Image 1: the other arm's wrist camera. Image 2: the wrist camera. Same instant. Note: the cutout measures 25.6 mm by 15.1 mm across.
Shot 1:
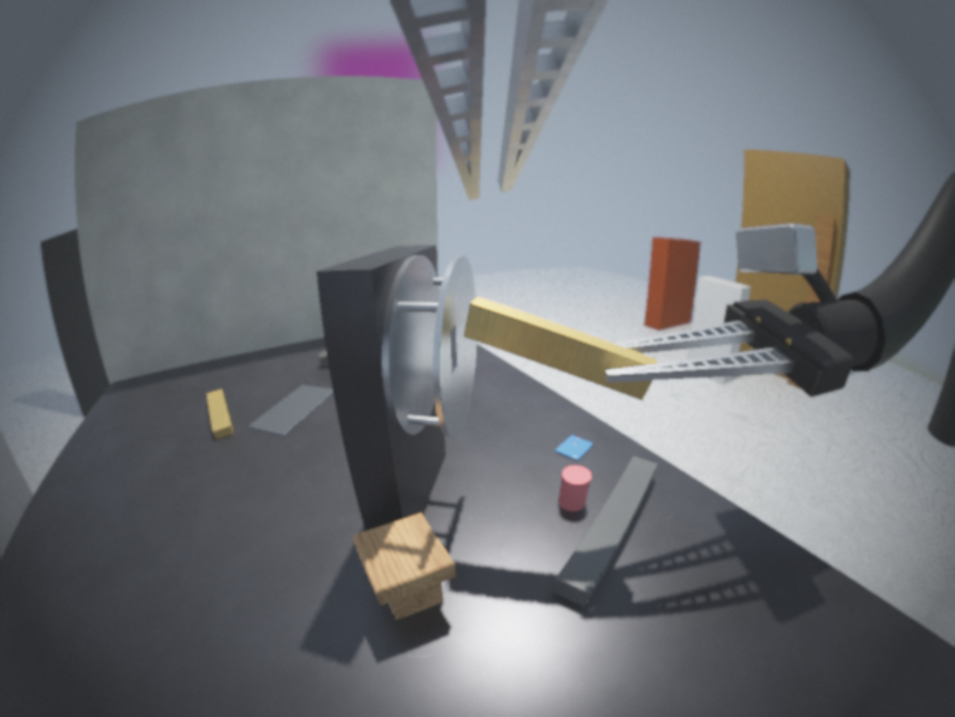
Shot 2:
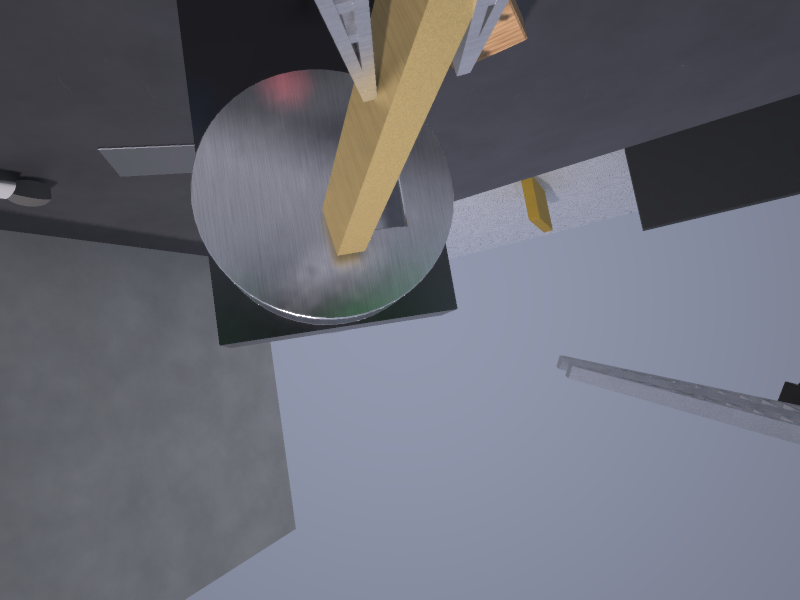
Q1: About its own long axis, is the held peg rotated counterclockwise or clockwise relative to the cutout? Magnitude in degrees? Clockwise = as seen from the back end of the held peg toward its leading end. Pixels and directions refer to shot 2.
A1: Counterclockwise, 6.2°
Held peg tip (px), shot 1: (469, 316)
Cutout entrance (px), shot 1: (454, 350)

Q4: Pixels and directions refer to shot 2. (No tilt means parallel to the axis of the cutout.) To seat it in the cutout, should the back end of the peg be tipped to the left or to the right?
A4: left
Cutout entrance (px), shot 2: (385, 199)

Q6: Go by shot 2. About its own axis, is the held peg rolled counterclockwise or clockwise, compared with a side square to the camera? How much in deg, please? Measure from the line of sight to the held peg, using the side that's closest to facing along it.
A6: Counterclockwise, 32.9°
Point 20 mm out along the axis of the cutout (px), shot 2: (392, 181)
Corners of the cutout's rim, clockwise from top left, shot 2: (363, 173), (397, 170), (406, 225), (373, 229)
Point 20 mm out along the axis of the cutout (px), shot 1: (489, 352)

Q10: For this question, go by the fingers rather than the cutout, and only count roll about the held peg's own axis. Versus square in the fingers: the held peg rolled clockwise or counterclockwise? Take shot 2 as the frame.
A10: Counterclockwise
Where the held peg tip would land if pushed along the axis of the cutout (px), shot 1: (461, 316)
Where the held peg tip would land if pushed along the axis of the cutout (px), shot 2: (342, 234)
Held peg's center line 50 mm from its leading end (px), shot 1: (550, 344)
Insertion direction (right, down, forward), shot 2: [-0.18, 0.14, 0.97]
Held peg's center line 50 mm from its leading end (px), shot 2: (370, 151)

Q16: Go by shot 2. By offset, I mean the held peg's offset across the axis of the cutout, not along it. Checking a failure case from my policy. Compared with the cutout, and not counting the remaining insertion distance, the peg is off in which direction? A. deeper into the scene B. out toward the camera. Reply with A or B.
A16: B

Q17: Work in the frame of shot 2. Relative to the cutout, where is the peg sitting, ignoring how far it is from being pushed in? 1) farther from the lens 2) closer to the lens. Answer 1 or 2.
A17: 2
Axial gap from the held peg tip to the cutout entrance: 5.2 mm
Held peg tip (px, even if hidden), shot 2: (343, 231)

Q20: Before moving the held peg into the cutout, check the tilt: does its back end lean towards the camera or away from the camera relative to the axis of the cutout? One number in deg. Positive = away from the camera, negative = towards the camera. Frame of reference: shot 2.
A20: 16.7

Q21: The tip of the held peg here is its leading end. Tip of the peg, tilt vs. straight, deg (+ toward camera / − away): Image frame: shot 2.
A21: 16.7°

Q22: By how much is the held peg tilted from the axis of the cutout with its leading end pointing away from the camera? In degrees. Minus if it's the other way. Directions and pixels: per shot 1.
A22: 4.4

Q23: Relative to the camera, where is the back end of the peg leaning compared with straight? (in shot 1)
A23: Toward the camera
